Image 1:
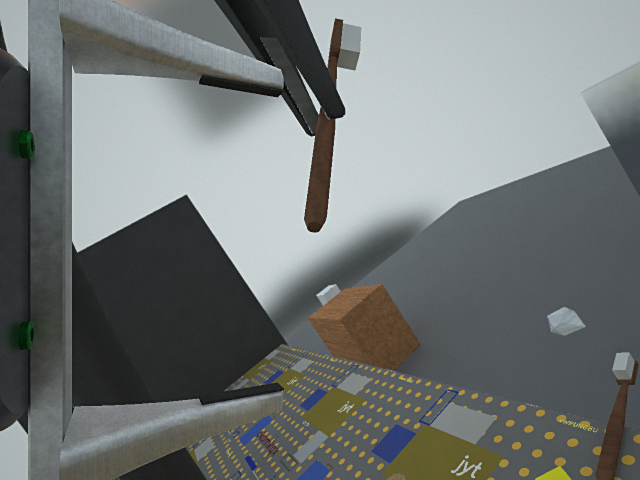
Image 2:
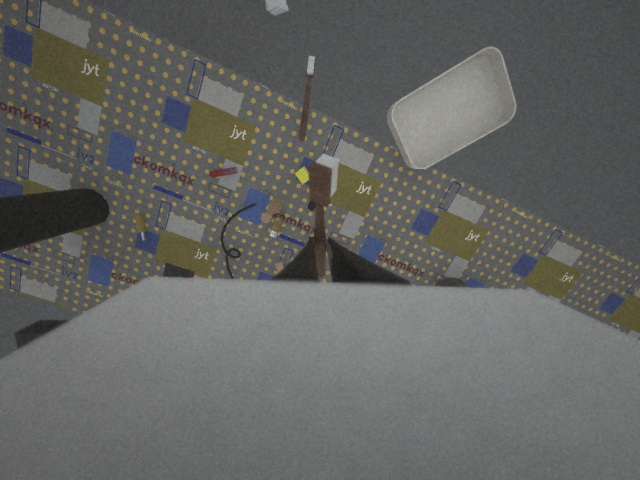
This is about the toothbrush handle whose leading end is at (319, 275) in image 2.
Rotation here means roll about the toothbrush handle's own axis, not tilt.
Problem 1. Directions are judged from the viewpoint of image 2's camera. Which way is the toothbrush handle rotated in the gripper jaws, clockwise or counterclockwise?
Clockwise

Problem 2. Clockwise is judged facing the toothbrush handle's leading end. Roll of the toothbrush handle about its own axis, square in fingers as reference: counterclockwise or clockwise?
Counterclockwise

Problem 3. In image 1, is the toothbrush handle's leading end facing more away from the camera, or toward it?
Toward

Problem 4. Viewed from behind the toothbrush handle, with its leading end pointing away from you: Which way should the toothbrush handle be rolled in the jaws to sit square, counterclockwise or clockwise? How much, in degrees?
Counterclockwise, 29.5 degrees

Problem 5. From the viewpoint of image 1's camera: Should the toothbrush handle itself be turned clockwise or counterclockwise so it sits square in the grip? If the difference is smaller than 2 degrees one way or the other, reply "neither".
Clockwise
